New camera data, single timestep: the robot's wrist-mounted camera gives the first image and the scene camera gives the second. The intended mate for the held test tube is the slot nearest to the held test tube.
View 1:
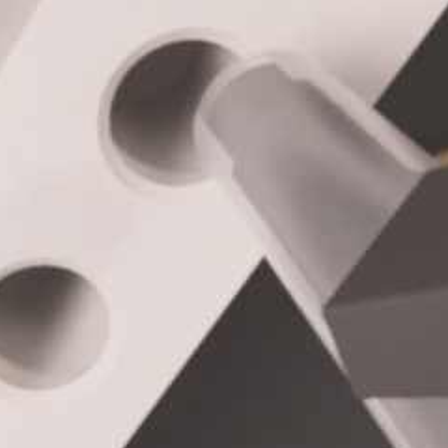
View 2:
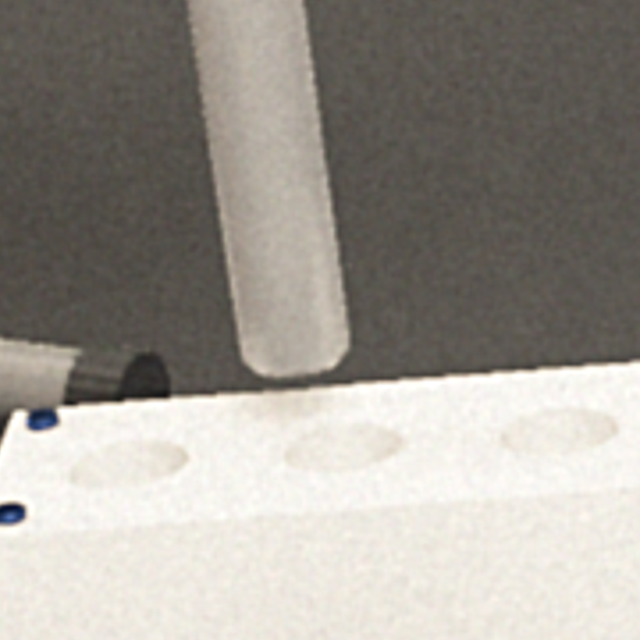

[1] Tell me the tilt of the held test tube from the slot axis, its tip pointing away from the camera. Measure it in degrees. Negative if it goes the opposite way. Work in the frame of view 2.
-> 0
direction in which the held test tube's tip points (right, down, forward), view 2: [0.07, 0.89, 0.45]
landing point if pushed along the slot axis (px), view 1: x=240, y=92
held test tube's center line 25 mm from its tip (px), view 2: x=276, y=212
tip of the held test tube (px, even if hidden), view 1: x=265, y=120
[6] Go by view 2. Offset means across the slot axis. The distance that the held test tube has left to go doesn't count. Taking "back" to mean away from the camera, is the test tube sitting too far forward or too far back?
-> too far back
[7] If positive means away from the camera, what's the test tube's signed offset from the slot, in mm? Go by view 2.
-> +5 mm
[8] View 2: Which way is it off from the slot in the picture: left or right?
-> Left
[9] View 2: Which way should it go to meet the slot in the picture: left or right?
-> Right
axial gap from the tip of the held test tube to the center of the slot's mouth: 0.014 m
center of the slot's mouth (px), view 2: x=343, y=439
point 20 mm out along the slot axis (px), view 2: x=327, y=327
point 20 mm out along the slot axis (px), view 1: x=218, y=163
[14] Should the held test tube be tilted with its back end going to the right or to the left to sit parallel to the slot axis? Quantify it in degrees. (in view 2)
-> 0°
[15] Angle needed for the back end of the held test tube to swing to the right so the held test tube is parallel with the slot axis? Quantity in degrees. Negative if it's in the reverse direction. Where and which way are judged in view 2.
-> 0
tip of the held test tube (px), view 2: x=296, y=355
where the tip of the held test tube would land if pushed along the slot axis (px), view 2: x=308, y=431
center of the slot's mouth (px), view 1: x=186, y=118
